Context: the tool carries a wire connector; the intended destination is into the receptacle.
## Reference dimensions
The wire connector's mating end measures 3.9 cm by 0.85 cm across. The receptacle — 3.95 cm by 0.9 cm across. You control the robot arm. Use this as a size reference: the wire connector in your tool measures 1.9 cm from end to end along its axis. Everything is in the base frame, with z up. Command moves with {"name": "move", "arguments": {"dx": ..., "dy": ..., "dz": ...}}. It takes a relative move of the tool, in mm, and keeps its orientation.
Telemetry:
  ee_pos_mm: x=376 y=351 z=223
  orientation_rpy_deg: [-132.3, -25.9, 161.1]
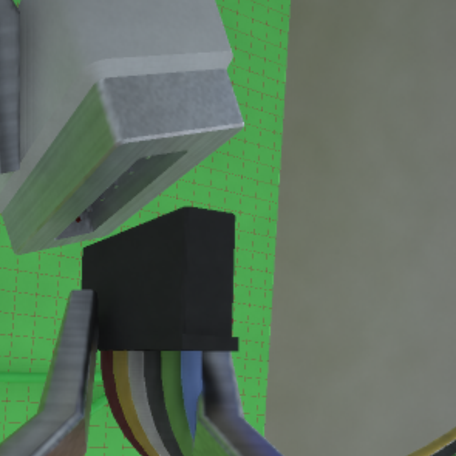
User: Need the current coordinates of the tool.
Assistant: x=376 y=351 z=223
